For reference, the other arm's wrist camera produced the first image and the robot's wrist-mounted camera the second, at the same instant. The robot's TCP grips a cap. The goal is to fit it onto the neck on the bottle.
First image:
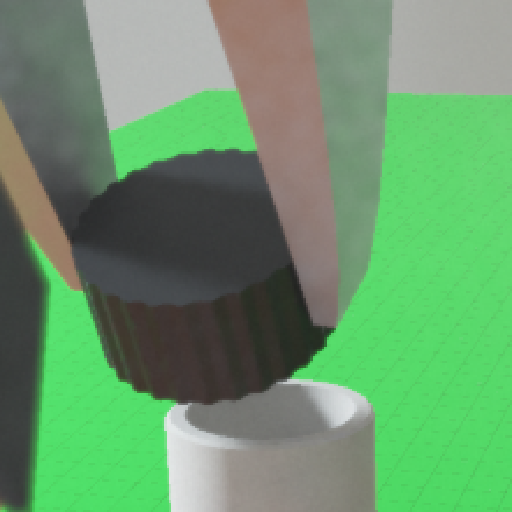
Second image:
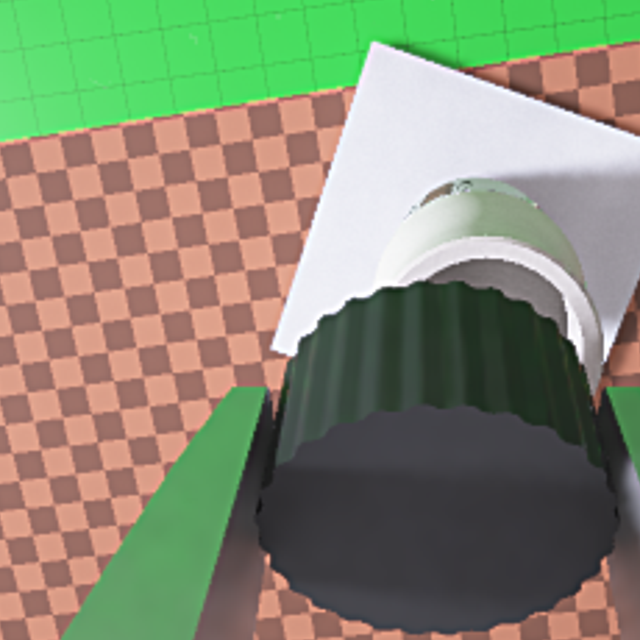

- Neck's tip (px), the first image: [270, 410]
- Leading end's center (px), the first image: [220, 321]
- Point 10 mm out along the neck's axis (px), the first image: [268, 357]
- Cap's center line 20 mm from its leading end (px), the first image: [197, 232]
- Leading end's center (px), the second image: [434, 403]
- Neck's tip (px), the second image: [485, 353]
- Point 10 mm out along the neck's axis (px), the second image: [487, 371]
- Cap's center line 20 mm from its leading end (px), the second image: [436, 520]
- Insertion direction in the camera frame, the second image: [0.05, -0.18, 0.98]
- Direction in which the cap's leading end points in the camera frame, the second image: [0.00, -0.58, 0.81]
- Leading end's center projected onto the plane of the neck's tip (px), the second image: [437, 369]
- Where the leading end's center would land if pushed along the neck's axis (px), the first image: [225, 410]

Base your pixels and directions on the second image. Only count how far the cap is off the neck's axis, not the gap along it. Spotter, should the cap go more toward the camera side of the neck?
Yes

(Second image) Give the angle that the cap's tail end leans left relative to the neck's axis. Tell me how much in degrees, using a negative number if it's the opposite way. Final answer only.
-1.9

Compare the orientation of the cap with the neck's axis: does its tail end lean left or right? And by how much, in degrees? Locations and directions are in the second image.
Right, 1.9 degrees

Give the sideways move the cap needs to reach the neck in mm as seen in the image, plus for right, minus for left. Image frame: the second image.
+7.8 mm

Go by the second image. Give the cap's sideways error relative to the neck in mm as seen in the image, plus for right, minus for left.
-7.8 mm

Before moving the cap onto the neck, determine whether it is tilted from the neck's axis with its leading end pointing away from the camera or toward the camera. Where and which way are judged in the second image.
Toward

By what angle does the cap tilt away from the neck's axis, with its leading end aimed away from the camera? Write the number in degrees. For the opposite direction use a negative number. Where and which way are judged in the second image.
-25.5

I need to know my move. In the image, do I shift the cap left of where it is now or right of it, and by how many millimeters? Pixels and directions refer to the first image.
Right of it, 8.1 mm

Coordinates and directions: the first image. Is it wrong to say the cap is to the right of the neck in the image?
Yes
